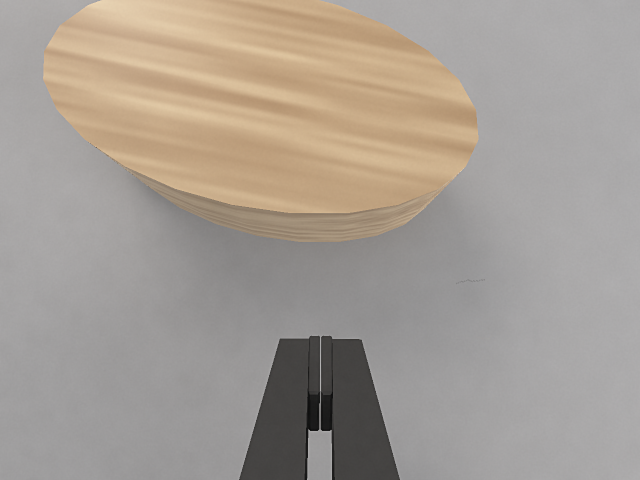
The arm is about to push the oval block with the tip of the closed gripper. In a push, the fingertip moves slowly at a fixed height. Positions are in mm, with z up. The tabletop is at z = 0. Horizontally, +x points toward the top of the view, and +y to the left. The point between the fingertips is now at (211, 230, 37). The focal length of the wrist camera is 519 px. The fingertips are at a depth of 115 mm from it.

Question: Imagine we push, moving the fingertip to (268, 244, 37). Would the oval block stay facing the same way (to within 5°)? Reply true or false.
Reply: true
